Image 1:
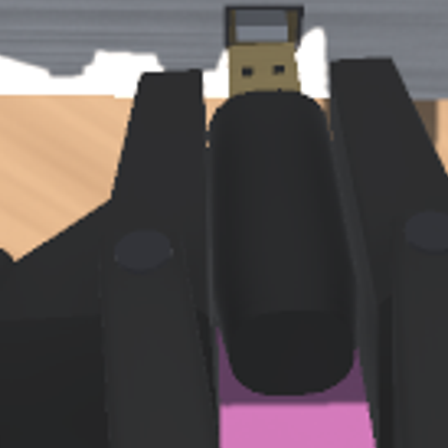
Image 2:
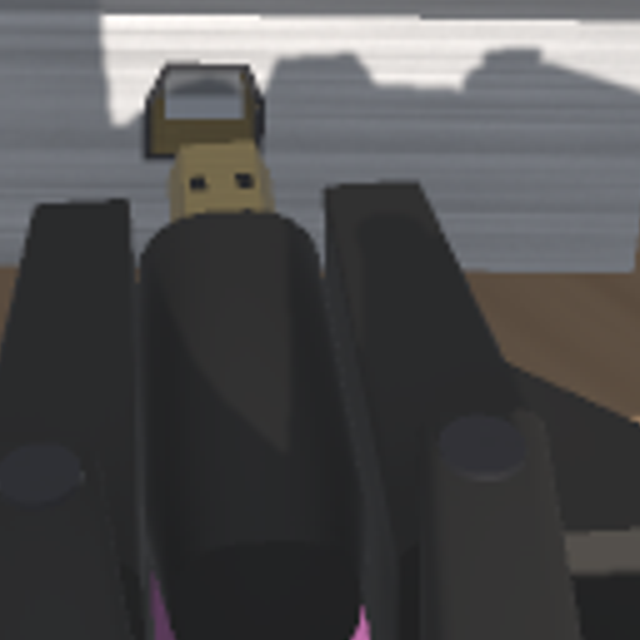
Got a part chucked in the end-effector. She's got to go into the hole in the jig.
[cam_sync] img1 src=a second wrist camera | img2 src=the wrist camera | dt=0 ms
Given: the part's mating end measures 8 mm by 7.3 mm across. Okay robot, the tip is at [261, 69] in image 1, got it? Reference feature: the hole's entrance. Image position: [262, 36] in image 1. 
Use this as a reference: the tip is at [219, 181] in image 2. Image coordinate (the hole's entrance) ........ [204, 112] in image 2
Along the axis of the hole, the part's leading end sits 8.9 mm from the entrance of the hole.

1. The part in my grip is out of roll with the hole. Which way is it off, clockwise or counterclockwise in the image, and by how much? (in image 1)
Counterclockwise, by 5°.
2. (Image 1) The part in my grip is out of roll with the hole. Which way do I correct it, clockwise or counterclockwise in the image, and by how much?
Clockwise, by 5°.
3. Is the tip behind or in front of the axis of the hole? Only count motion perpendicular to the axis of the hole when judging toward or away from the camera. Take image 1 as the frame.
In front
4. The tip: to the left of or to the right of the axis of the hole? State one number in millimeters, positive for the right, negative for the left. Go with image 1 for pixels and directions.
-0.6
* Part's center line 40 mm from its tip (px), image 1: [288, 324]
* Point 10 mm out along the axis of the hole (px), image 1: [267, 82]
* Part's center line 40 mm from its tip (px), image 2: [260, 563]
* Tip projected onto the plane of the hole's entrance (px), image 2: [212, 122]
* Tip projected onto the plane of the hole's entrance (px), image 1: [257, 30]
